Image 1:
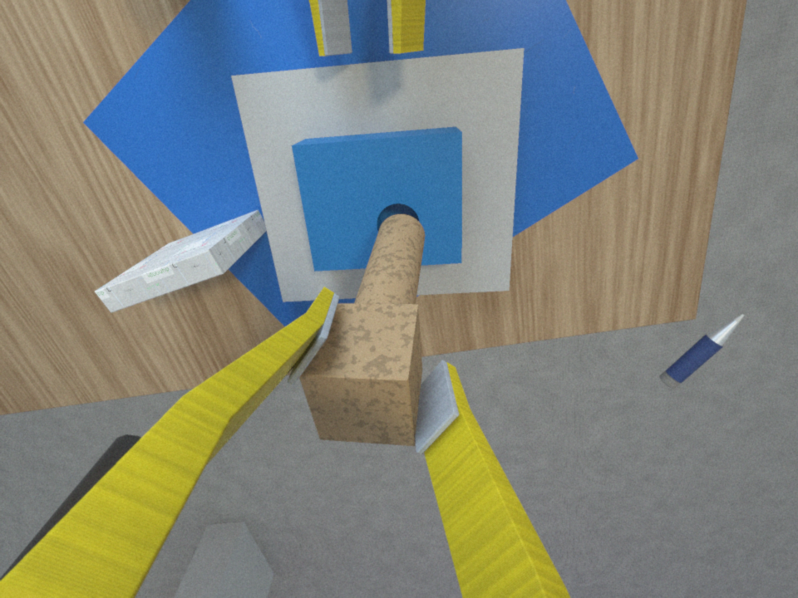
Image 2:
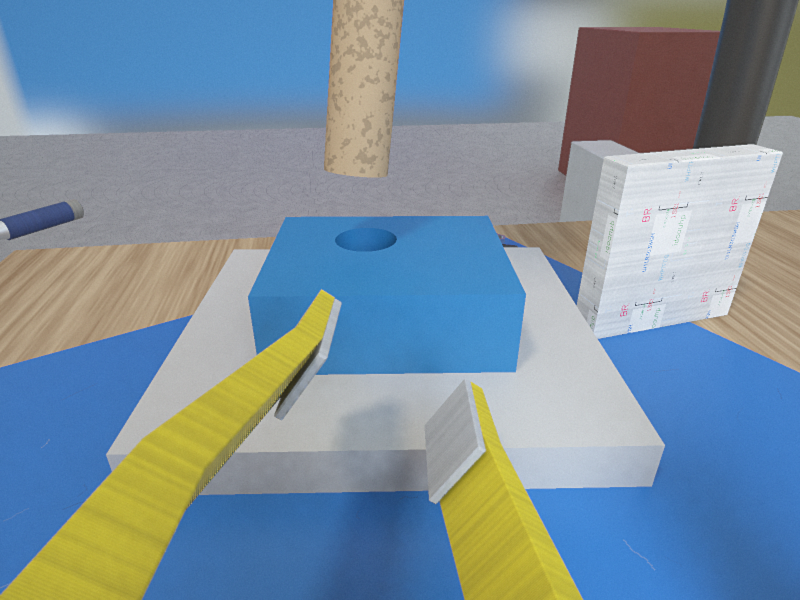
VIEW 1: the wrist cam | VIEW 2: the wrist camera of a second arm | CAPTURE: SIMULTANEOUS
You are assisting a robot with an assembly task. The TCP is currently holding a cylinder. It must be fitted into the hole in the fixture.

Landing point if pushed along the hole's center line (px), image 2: [358, 242]
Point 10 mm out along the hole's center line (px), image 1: [397, 229]
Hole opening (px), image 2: [366, 239]
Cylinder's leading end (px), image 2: [355, 172]
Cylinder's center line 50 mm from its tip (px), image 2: [365, 45]
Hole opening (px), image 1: [398, 224]
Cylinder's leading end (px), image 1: [401, 235]
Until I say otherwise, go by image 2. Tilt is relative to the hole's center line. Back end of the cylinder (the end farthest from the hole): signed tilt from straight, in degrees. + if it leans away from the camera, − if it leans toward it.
8.7°
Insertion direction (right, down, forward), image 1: [0.05, -0.46, 0.89]
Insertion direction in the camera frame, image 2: [0.00, 0.88, 0.48]
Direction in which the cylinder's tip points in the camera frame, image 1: [0.14, -0.59, 0.79]
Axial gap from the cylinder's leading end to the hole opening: 33 mm
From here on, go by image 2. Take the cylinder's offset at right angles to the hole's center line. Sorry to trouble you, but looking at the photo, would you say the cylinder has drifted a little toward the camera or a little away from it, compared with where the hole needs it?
toward
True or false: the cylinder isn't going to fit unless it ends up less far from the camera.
False
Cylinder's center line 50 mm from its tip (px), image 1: [390, 283]
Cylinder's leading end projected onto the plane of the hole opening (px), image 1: [402, 219]
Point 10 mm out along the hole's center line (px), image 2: [365, 218]
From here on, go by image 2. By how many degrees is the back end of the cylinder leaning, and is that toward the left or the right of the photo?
6.5°, toward the right.
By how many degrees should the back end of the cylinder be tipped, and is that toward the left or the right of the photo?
6.5°, toward the left.
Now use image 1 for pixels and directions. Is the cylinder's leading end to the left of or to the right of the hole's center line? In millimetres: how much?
Right, 3 mm
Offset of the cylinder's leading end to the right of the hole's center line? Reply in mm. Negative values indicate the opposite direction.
3
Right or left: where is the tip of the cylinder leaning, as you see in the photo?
right
